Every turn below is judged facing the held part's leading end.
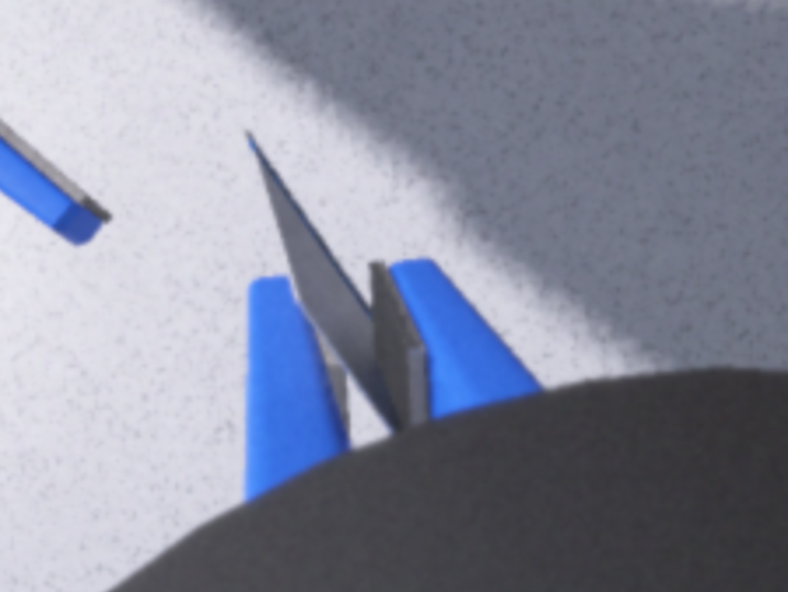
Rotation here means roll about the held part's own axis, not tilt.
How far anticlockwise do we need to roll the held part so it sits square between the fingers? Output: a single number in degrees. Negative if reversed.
28
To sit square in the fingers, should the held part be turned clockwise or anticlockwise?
anticlockwise
